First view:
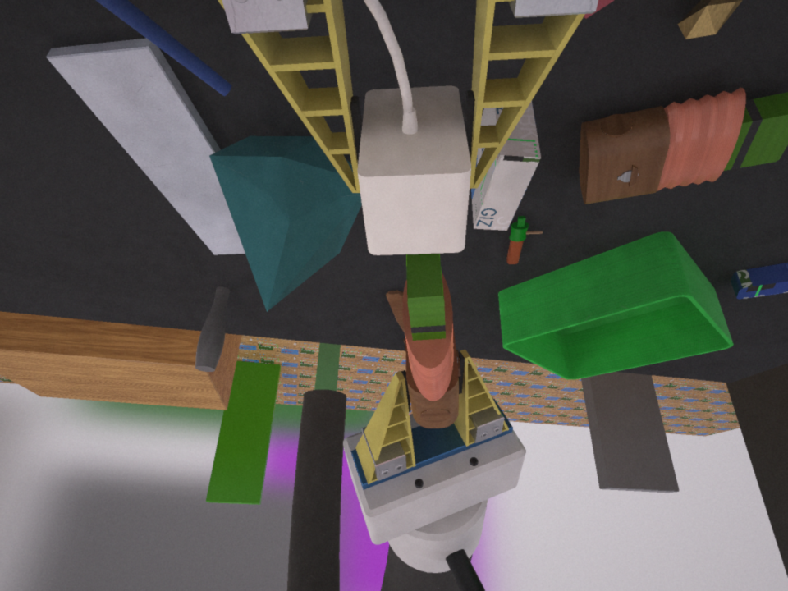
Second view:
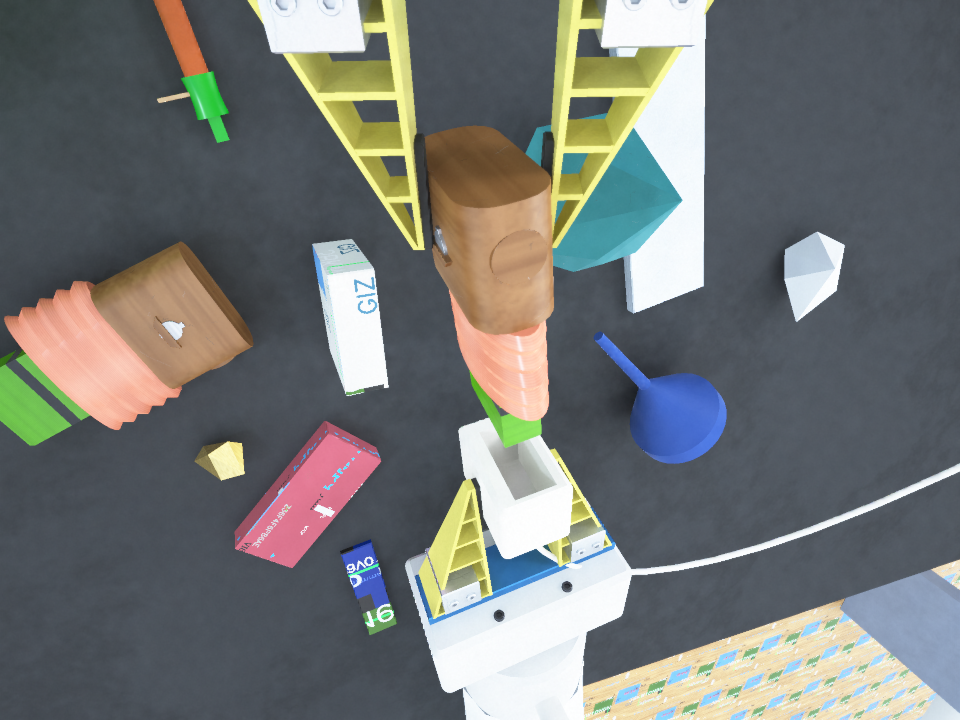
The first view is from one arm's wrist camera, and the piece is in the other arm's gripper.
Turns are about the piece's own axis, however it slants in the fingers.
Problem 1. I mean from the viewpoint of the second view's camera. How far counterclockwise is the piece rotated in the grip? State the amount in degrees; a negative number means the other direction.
+21
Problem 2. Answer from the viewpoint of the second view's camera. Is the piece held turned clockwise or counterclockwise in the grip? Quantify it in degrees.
21° counterclockwise
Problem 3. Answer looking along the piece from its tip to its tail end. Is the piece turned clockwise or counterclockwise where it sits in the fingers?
Clockwise
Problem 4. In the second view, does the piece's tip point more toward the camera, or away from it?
Away
